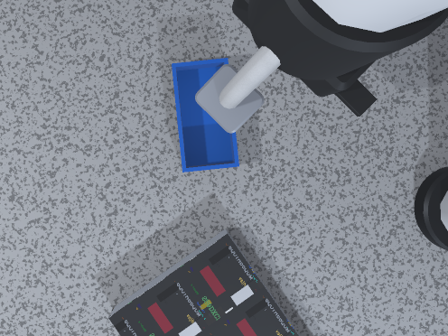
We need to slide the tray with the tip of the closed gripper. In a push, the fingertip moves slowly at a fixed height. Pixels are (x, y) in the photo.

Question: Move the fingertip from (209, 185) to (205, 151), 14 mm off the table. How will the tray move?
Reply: It slides along with almost no turn.
